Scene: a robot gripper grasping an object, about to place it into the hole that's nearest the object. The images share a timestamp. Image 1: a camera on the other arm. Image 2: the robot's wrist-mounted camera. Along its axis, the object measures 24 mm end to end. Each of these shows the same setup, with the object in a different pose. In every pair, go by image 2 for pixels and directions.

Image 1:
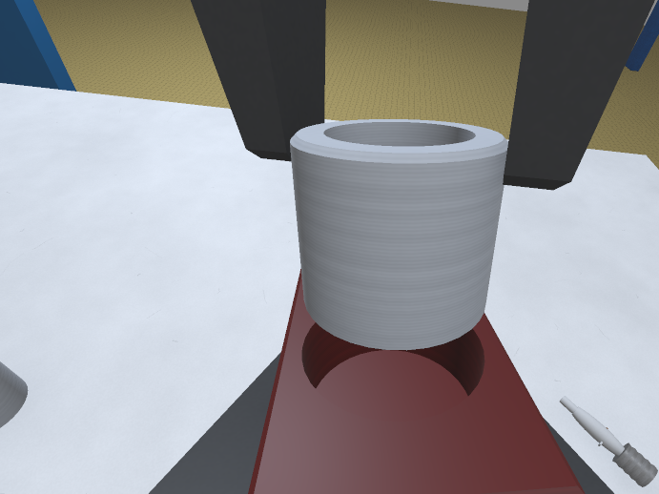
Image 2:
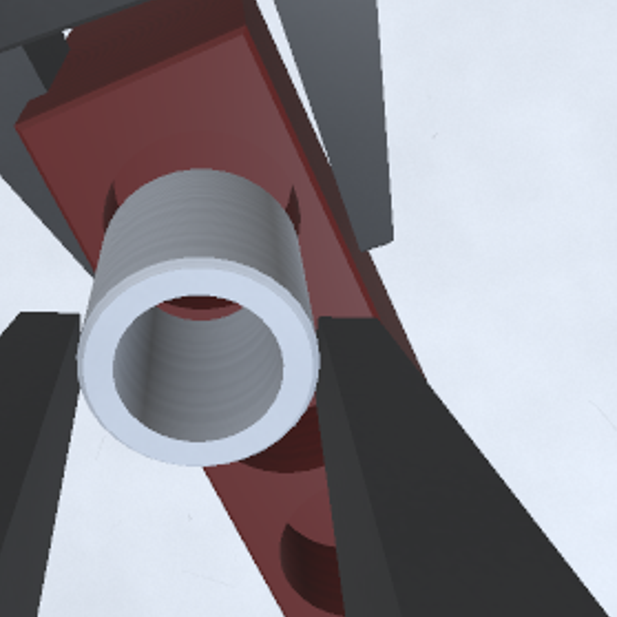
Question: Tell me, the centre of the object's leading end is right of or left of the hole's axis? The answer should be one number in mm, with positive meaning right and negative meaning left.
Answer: 0
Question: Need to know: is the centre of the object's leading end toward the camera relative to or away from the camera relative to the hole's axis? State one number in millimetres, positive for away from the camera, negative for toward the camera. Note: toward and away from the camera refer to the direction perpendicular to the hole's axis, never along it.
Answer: 0

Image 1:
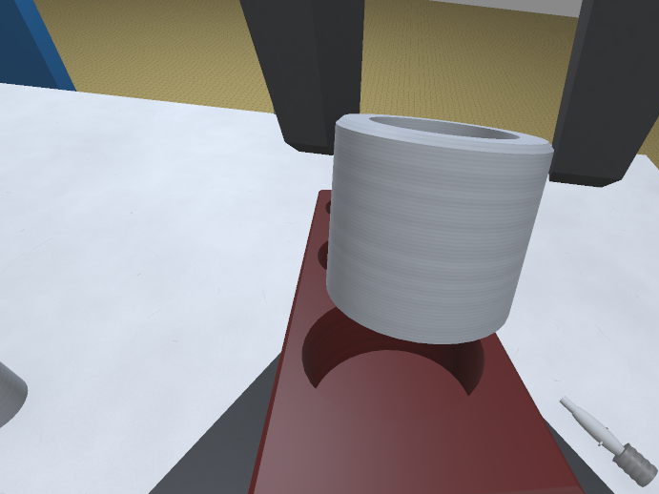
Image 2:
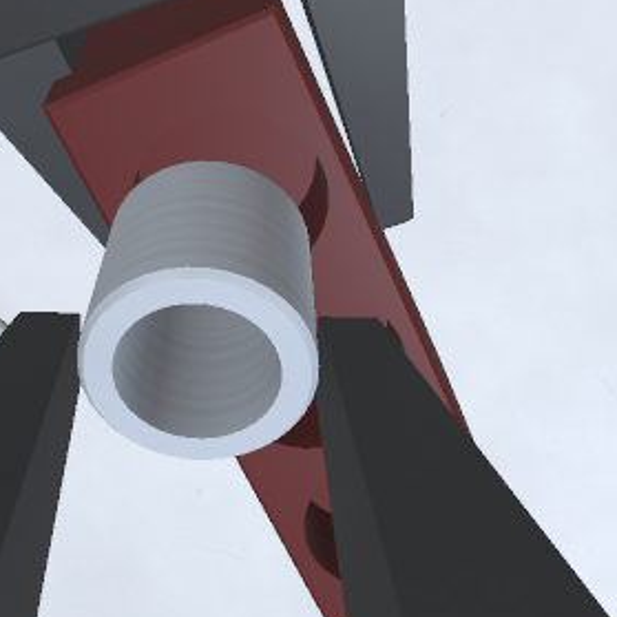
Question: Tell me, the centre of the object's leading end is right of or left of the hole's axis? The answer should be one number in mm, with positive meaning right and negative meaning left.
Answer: -3
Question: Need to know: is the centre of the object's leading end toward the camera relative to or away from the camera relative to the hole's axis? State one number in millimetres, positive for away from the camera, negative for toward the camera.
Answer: 1
